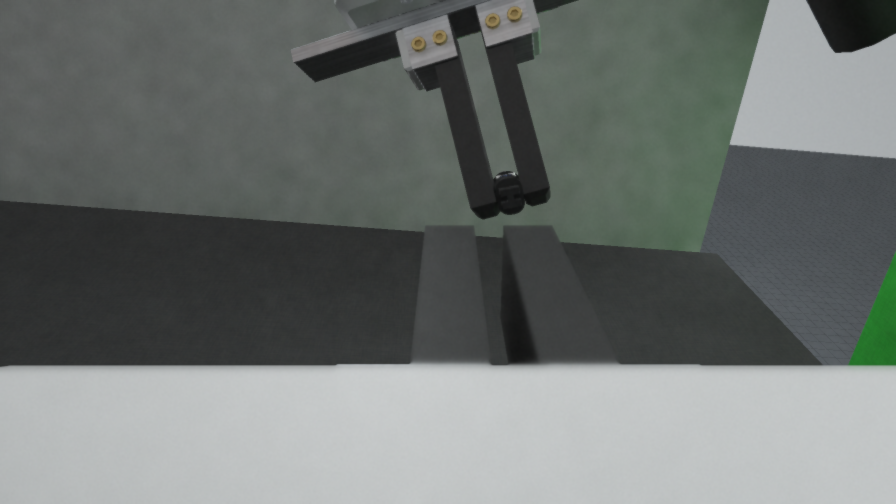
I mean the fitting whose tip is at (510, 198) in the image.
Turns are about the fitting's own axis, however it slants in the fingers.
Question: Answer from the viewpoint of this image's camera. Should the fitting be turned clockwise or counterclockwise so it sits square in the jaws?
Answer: counterclockwise
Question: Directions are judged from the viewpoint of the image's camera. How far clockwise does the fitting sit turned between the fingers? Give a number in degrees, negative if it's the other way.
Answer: +5
